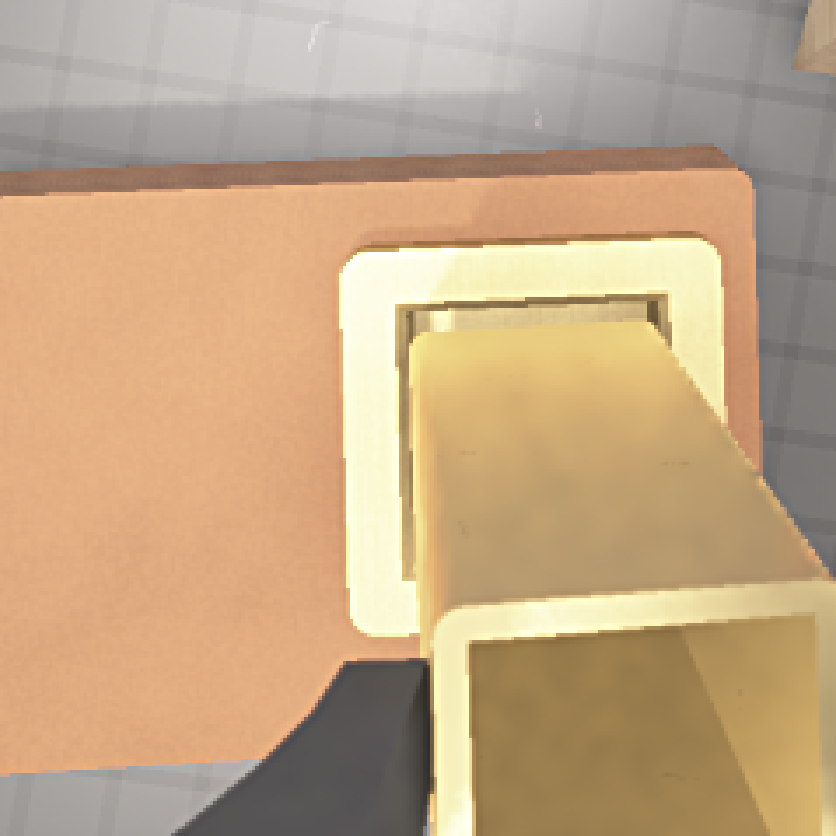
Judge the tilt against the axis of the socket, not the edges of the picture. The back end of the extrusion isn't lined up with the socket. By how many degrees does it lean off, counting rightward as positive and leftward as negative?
+4°
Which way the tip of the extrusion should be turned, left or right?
It should be turned to the right.
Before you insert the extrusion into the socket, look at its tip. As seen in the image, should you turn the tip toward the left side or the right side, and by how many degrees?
The right side, 4 degrees
